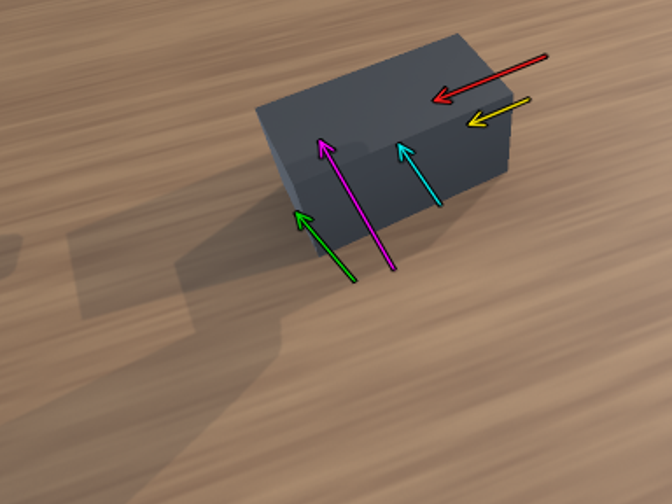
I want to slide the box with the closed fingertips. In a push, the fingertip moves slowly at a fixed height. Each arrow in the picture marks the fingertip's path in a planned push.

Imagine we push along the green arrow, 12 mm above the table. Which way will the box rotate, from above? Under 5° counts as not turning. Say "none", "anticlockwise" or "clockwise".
clockwise
